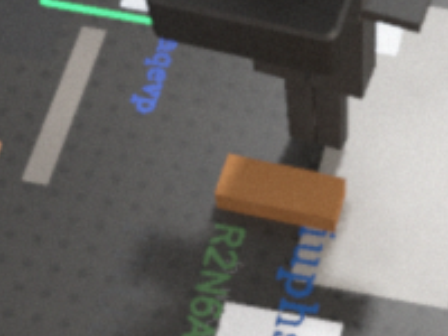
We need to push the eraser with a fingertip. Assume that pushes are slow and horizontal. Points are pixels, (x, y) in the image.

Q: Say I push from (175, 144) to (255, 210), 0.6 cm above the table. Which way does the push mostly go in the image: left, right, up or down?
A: right

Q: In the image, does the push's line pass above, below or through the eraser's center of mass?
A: Below it

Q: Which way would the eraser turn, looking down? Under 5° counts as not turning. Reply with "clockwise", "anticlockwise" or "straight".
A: anticlockwise
